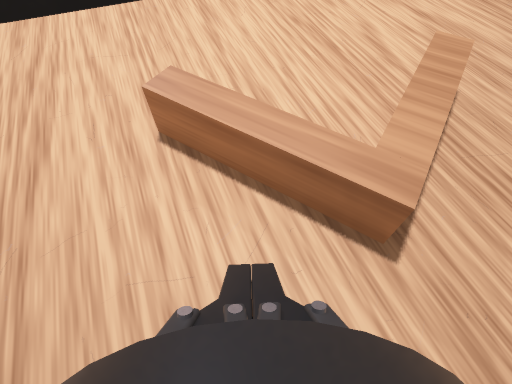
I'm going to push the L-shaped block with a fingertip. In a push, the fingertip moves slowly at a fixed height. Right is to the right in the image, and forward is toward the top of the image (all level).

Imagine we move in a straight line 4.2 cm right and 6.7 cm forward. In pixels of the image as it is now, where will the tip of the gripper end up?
(327, 158)

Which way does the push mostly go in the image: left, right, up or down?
up

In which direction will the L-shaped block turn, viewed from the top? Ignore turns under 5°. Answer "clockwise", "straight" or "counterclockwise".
straight
